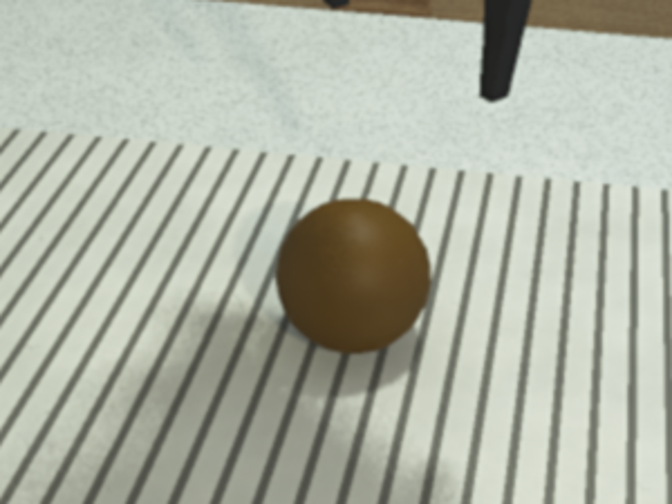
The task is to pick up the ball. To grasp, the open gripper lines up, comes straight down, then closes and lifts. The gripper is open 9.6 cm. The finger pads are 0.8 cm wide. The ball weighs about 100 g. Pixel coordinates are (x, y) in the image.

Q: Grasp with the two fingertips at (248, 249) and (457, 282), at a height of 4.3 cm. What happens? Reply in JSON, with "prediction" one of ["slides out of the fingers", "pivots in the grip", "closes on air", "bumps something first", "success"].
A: {"prediction": "success"}
